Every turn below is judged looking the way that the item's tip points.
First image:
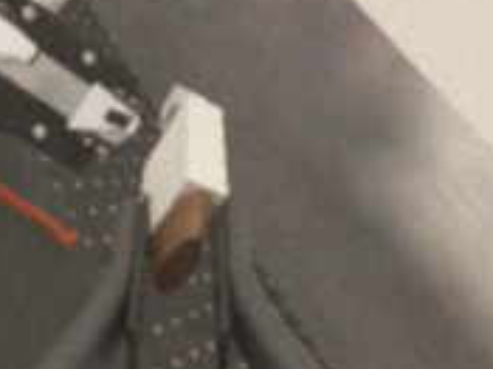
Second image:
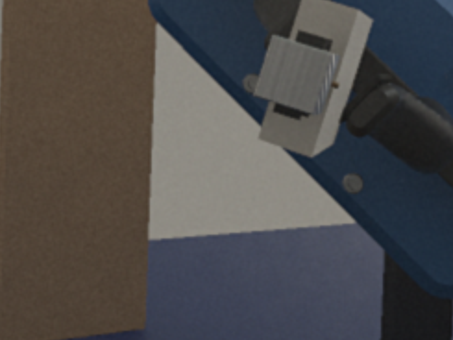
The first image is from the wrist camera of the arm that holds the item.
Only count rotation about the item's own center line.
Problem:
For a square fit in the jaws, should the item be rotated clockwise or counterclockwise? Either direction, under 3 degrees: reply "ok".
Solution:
Counterclockwise
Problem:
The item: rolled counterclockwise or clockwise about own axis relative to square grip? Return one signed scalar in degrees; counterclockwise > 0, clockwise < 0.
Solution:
-27
